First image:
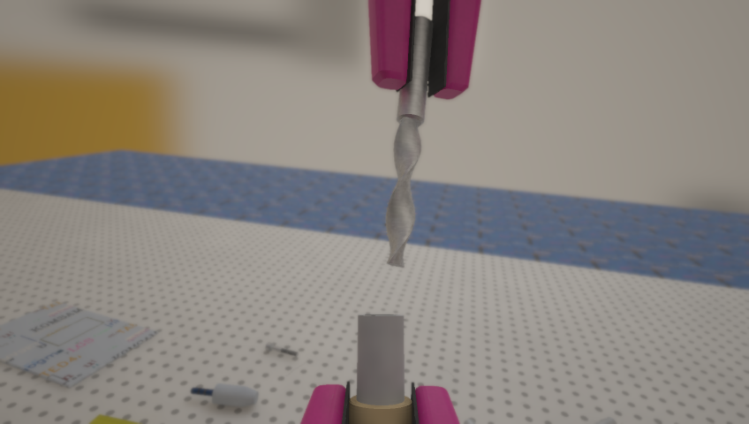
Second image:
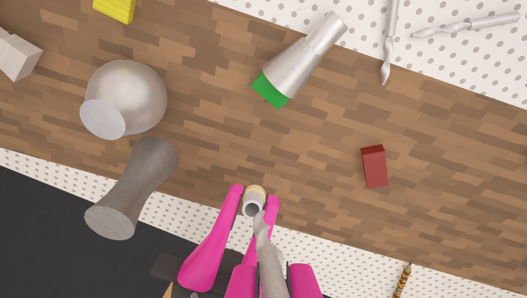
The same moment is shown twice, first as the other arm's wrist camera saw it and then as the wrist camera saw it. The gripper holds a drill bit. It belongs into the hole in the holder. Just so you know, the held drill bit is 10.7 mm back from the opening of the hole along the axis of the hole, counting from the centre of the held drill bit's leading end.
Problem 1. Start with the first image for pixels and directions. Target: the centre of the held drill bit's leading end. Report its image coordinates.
x=395, y=265
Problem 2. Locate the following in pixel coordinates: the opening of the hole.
x=380, y=315
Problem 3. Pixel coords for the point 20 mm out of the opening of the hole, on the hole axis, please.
x=381, y=222
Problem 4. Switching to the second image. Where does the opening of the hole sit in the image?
x=252, y=210
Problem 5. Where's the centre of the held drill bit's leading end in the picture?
x=259, y=215
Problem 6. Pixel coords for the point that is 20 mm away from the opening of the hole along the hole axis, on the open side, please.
x=249, y=226
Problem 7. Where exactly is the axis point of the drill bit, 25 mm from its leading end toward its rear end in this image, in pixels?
x=264, y=240
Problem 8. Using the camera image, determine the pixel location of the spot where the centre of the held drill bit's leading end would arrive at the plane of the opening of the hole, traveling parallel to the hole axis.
x=259, y=207
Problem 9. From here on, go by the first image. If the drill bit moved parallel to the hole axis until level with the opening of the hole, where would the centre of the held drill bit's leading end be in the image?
x=395, y=314
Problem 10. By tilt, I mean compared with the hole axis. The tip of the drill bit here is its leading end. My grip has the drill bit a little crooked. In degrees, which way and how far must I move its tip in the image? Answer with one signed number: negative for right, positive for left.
-6°
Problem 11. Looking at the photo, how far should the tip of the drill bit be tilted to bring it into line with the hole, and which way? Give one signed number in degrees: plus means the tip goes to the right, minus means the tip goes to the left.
6°
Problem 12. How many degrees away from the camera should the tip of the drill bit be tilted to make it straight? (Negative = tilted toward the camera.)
2°
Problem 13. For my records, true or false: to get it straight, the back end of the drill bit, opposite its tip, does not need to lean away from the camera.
True
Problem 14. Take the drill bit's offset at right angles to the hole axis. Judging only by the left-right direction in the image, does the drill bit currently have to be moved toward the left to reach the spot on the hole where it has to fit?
Yes
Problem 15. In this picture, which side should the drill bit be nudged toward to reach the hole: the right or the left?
It should be nudged toward the left.
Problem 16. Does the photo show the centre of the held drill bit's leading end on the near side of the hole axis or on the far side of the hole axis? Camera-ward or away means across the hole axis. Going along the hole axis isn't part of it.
far side
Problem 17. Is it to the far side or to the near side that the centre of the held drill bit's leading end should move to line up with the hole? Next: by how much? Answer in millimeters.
2.2 mm to the near side
